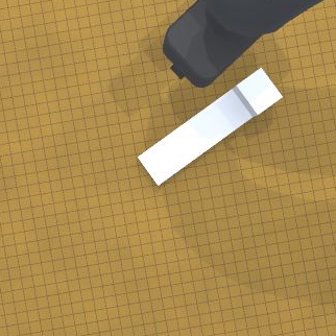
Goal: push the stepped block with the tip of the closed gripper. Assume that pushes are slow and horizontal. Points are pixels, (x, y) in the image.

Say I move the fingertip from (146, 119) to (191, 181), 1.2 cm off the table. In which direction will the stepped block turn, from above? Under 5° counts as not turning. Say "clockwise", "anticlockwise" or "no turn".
anticlockwise
